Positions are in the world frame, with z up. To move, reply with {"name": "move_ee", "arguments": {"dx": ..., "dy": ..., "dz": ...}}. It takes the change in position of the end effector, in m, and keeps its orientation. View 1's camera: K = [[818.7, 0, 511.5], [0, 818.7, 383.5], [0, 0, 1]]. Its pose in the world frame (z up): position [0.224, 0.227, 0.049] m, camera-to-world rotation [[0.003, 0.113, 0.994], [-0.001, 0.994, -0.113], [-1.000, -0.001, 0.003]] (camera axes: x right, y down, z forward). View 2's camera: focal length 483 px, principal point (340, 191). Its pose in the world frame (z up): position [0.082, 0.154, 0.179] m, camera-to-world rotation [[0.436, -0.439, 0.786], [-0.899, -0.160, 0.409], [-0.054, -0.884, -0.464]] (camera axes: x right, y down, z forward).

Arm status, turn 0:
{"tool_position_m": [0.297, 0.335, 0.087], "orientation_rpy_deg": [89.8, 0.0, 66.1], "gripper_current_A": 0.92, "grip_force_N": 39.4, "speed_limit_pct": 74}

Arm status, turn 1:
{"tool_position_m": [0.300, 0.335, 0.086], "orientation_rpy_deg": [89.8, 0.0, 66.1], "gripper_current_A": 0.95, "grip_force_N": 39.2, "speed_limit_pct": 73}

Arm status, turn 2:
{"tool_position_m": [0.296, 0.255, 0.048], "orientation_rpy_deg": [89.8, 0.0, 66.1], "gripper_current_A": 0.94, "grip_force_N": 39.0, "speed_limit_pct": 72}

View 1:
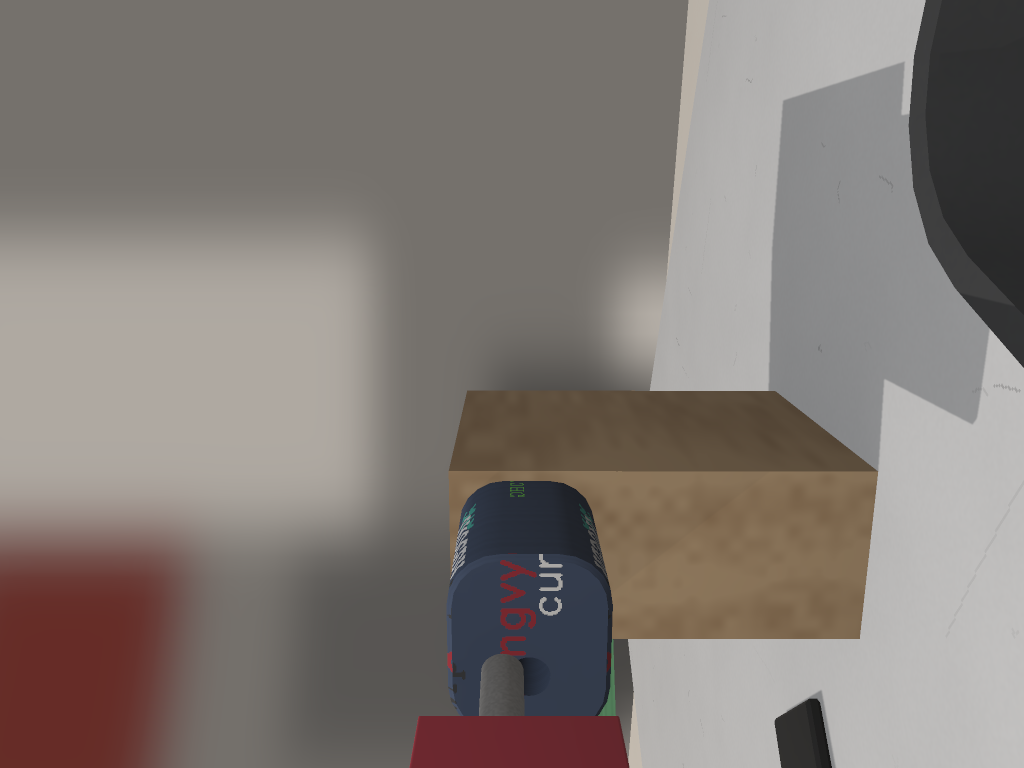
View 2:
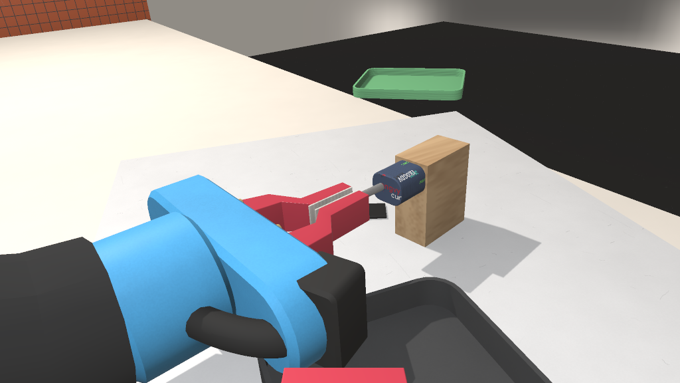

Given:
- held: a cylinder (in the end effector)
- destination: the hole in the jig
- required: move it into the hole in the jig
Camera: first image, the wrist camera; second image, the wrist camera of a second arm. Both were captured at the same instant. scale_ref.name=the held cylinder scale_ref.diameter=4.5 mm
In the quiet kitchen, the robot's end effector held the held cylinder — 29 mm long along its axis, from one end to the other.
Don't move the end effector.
{"name": "move_ee", "arguments": {"dx": 0.000, "dy": 0.000, "dz": 0.000}}
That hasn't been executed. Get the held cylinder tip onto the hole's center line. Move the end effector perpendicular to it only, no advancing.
{"name": "move_ee", "arguments": {"dx": 0.001, "dy": 0.002, "dz": -0.003}}
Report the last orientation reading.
[89.8, 0.0, 66.1]
